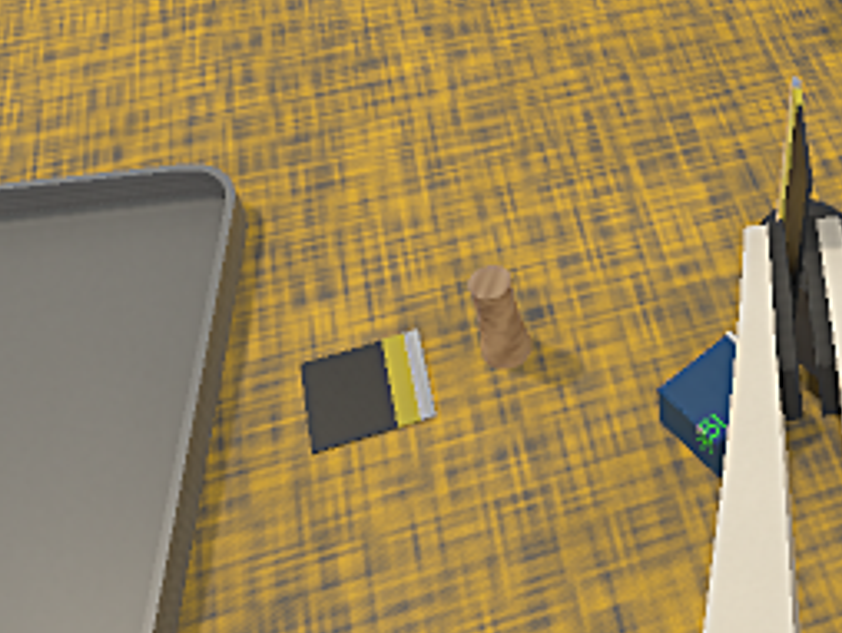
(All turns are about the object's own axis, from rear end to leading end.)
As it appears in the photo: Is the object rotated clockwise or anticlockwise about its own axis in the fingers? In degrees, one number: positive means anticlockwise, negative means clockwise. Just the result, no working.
-11
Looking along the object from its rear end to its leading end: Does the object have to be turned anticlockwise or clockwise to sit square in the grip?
anticlockwise
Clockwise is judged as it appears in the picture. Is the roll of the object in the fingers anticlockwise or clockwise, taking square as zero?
clockwise
